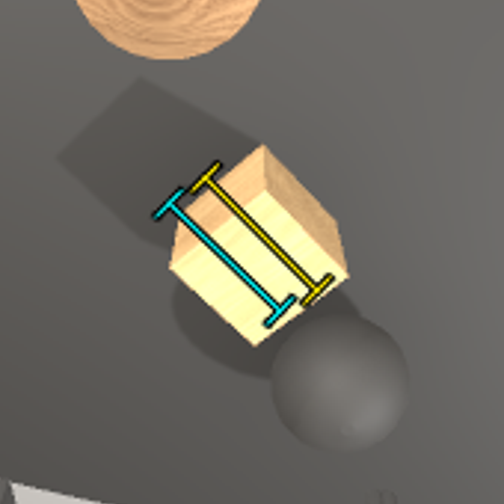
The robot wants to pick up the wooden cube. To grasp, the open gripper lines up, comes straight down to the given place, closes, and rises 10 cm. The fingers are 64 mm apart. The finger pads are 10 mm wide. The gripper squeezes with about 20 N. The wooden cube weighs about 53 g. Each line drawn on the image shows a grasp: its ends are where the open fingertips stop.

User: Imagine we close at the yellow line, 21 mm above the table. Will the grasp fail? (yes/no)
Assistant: no
